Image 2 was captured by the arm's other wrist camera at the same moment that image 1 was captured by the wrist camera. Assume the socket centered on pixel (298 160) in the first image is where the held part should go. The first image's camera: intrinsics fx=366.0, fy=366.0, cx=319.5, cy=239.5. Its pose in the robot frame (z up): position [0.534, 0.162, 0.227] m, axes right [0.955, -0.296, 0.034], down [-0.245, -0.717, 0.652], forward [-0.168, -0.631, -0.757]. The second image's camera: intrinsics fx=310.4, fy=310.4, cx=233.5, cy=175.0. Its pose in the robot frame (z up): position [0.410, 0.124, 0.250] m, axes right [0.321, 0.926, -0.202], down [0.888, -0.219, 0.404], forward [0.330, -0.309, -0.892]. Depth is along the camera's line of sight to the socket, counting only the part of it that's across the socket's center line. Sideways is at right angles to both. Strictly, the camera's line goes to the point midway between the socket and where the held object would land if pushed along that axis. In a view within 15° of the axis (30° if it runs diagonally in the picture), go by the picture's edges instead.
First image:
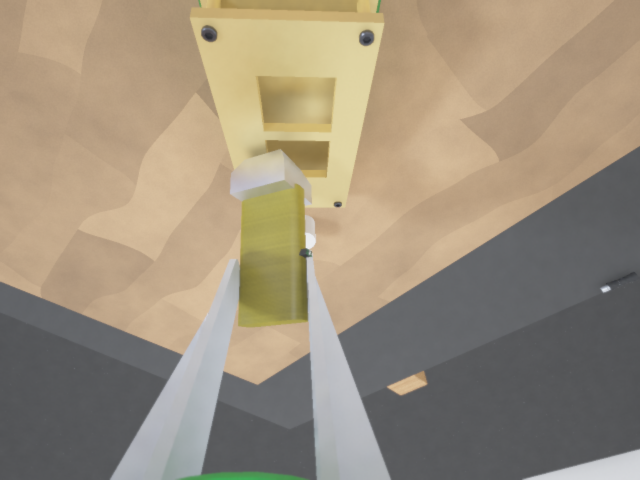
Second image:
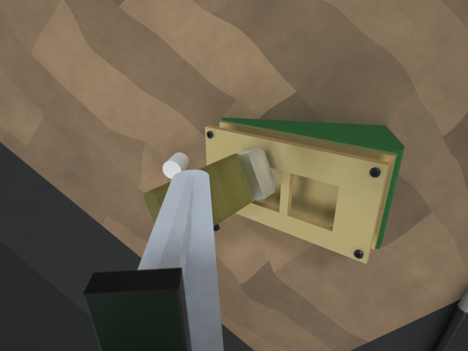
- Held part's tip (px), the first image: [272, 164]
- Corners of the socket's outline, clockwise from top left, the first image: [264, 140], [330, 140], [326, 177], [270, 177]
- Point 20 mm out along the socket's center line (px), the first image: [297, 191]
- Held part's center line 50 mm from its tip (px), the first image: [272, 251]
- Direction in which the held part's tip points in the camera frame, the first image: [-0.04, -0.94, 0.33]
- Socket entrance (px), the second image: [260, 186]
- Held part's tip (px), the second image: [258, 169]
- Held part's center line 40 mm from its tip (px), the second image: [219, 190]
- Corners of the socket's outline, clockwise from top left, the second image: [242, 160], [281, 170], [279, 212], [241, 199]
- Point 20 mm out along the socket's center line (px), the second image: [245, 196]
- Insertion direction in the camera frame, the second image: [0.60, -0.33, 0.73]
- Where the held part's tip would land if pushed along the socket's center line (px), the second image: [260, 168]
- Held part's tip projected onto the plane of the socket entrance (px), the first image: [272, 161]
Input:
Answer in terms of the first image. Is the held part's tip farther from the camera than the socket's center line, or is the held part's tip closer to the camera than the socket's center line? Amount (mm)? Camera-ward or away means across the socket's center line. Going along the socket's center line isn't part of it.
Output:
Farther, 2 mm
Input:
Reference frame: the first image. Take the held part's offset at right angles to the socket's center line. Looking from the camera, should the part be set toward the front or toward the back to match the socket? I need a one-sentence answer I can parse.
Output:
It should be set toward the front.
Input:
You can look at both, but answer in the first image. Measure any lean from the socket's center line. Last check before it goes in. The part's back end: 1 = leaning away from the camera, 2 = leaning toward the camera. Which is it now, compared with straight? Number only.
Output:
1
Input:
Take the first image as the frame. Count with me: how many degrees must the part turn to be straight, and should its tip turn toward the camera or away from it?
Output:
4.6 degrees, away from the camera.
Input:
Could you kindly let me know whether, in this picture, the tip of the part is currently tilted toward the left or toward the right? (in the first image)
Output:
The tip is tilted toward the left.
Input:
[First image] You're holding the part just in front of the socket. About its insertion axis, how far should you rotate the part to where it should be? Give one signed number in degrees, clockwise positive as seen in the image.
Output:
+26.2°
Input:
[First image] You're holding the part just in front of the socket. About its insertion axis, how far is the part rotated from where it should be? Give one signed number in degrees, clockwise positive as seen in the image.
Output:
-26.2°
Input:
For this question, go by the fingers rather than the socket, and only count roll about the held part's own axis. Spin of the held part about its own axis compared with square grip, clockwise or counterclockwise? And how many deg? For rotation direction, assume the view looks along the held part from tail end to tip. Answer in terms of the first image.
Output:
Counterclockwise, 26.2 degrees
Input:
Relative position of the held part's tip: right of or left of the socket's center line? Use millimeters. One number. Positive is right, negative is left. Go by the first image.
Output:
-14
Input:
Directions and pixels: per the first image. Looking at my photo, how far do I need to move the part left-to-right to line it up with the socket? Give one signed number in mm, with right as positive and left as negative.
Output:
+14 mm
